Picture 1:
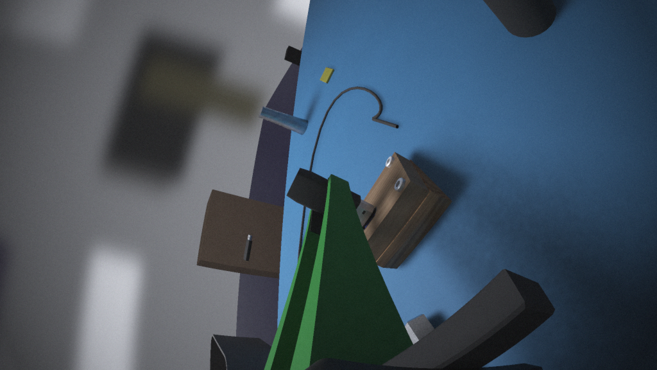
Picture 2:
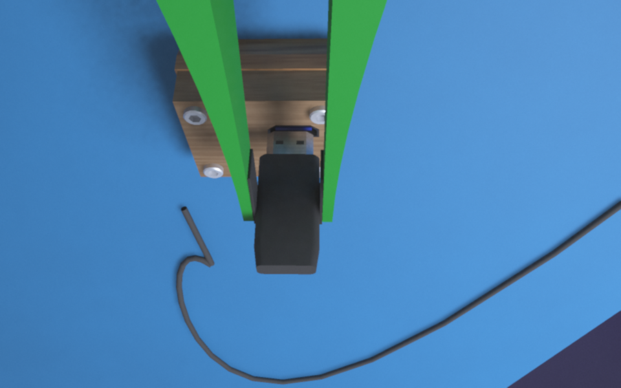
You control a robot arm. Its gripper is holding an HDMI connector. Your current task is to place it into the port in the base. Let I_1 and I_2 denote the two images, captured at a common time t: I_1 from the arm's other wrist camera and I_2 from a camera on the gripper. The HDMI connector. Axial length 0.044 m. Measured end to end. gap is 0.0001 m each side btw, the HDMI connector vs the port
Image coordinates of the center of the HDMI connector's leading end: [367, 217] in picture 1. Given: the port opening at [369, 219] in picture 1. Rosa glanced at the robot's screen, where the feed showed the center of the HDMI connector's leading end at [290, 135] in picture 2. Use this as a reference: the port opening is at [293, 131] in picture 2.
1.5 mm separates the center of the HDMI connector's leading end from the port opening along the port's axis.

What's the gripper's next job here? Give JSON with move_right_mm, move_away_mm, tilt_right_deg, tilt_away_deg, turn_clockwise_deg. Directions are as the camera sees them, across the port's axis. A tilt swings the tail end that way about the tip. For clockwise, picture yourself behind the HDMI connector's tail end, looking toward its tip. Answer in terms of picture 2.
{"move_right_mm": 0.9, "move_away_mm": 0.0, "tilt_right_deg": 0, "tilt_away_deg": 0, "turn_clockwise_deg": -1}
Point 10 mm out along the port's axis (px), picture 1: [353, 212]
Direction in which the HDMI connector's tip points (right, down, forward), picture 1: [0.89, 0.44, 0.14]
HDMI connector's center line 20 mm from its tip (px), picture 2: [288, 192]
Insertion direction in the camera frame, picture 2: [0.01, -0.88, 0.48]
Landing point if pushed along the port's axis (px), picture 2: [290, 130]
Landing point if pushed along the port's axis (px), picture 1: [369, 218]
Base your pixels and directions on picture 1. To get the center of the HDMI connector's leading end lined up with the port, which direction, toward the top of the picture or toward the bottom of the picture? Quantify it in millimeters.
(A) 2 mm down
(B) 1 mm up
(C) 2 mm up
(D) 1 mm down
D
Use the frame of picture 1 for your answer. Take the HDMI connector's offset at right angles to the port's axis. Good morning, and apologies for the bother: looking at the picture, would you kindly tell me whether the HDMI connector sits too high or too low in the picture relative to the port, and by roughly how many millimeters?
Too high, by 1 mm
